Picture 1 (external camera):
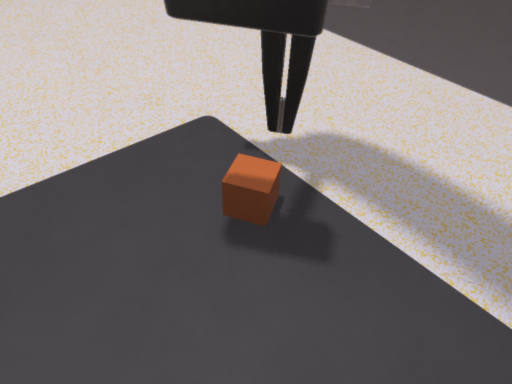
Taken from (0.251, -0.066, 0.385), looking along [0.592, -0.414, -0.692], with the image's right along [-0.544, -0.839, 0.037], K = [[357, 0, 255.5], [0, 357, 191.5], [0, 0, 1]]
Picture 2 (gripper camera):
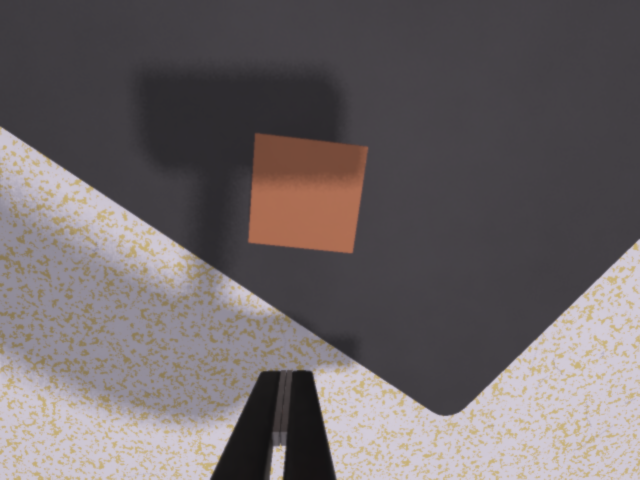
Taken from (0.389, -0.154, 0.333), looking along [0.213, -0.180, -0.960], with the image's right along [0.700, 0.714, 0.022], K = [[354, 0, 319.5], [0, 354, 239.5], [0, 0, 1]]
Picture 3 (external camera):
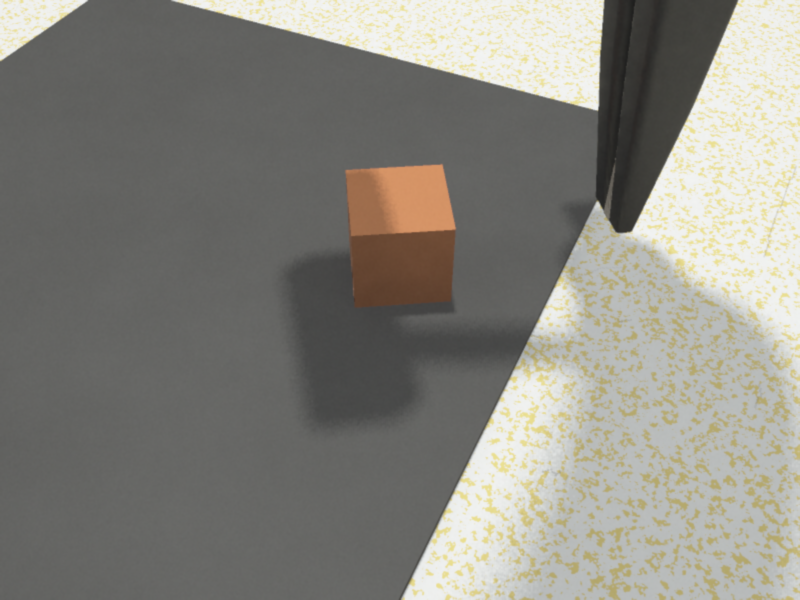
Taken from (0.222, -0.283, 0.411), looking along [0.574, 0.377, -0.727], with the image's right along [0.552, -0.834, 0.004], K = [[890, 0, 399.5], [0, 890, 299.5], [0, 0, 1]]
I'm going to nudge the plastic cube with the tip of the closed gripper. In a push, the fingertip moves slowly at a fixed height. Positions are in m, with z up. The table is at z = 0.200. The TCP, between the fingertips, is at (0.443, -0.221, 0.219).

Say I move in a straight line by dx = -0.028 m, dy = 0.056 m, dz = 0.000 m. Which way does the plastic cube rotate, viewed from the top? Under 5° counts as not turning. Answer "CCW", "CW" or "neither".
CCW

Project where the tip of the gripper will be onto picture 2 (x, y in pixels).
(344, 221)

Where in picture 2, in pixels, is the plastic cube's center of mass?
(307, 188)

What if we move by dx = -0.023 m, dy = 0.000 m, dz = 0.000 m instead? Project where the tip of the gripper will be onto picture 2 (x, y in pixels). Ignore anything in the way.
(241, 337)
